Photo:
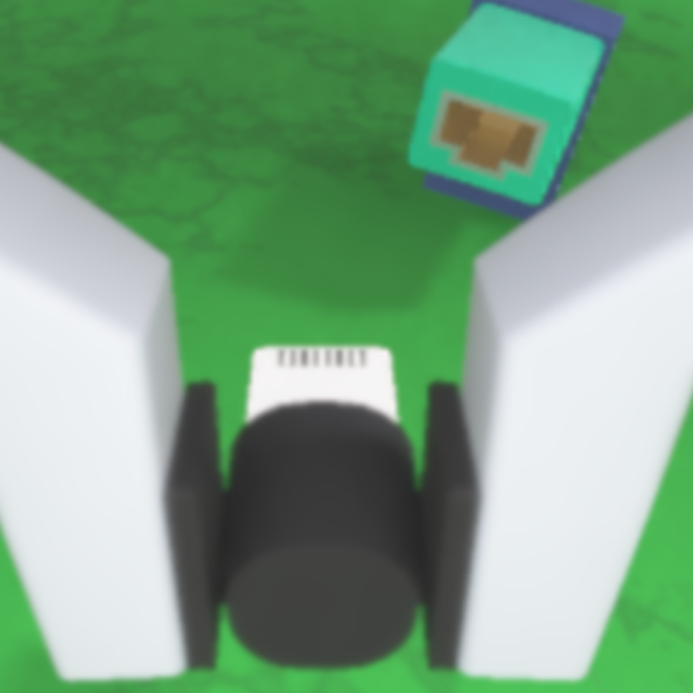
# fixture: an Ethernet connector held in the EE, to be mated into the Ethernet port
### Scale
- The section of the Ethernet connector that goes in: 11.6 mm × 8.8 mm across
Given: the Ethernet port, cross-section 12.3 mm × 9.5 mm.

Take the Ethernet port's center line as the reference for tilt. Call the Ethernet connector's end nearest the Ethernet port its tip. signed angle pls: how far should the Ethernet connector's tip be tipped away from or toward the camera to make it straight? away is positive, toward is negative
-17.3°
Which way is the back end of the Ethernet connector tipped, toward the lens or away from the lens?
Toward the lens
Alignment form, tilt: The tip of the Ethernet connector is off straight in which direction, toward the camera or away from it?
The tip is off straight by 17.3° away from the camera.
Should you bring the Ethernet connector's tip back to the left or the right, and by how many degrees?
The right, 12.9°
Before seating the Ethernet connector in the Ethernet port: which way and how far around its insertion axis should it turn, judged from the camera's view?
clockwise 9.6°
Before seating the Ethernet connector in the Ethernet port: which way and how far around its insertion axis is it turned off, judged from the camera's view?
counterclockwise 9.6°
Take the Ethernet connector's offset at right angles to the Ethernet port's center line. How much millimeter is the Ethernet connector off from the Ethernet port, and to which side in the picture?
2 mm to the left
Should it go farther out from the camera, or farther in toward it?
Farther out from the camera, 3 mm.
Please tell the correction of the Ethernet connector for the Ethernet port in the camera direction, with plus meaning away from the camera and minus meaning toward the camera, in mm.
+3 mm
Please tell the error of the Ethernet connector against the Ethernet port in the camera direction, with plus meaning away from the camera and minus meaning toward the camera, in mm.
-3 mm
